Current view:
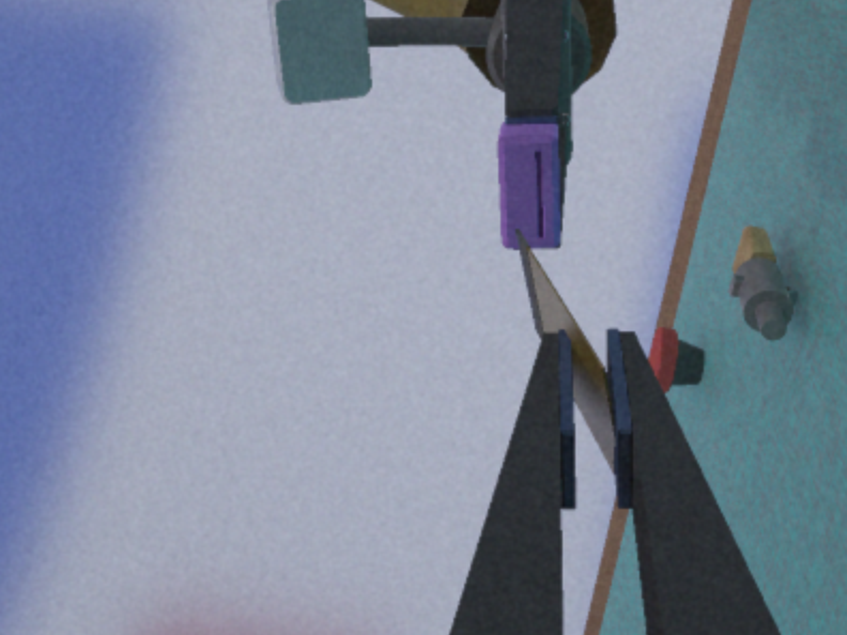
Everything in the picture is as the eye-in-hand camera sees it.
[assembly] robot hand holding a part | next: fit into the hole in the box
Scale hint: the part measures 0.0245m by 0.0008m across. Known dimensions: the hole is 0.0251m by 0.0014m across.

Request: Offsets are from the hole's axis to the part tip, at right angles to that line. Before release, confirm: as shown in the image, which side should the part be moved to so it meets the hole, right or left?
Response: Right

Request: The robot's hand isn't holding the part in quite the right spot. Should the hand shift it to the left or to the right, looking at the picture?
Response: It should shift it to the right.

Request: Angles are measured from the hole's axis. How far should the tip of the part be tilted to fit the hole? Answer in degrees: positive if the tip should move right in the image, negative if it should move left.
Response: +15°

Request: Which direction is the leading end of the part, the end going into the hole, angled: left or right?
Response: left

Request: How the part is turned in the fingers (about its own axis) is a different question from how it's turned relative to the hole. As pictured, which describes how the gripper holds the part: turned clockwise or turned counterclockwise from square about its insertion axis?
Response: It's held turned counterclockwise from square.

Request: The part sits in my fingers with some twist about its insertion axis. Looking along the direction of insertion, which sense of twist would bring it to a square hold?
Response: Clockwise

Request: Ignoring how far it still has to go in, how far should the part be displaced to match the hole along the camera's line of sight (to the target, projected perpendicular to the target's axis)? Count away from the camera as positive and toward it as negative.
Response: +1.8 mm

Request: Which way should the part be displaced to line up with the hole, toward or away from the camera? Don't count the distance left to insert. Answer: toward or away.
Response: away

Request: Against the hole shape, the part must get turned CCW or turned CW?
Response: CW

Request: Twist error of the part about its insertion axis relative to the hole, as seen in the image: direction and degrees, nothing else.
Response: counterclockwise 9°
